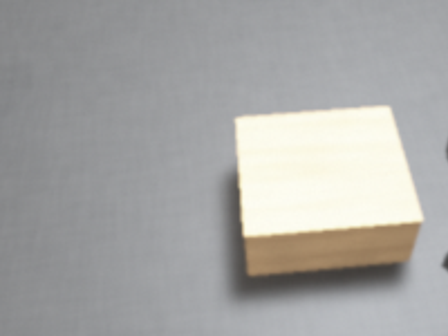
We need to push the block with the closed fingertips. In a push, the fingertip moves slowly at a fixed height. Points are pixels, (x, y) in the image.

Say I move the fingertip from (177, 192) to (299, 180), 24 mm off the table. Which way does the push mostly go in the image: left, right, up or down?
right

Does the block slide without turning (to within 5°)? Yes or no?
Yes
